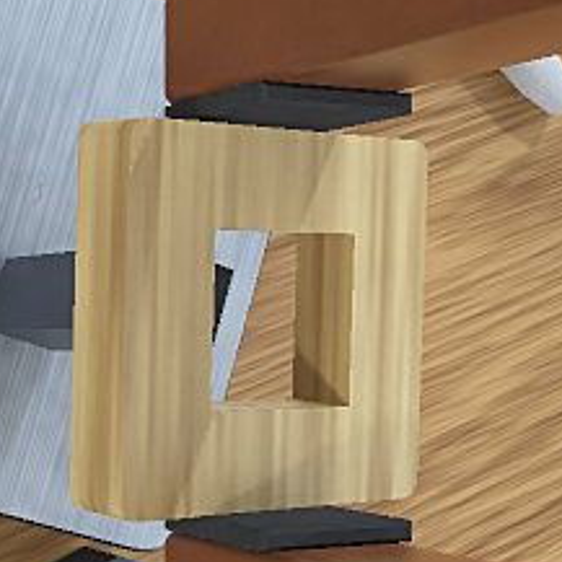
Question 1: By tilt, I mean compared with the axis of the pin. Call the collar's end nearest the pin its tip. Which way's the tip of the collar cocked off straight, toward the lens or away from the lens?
Toward
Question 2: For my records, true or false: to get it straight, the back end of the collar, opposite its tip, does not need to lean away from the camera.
True
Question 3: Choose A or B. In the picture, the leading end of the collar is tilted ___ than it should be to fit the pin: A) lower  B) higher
B
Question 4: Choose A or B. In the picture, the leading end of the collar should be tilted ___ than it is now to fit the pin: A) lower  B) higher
A
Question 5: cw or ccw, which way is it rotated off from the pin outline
ccw
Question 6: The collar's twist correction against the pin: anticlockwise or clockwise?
The twist correction is clockwise.
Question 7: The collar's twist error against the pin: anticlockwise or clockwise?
The twist error is anticlockwise.
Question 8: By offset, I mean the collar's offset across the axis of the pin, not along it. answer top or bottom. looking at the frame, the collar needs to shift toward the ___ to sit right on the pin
top
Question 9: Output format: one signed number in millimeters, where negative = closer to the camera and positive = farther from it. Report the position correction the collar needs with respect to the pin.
-2.5
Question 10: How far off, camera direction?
2.5 mm too far from the camera.
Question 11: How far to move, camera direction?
2.5 mm toward the camera.
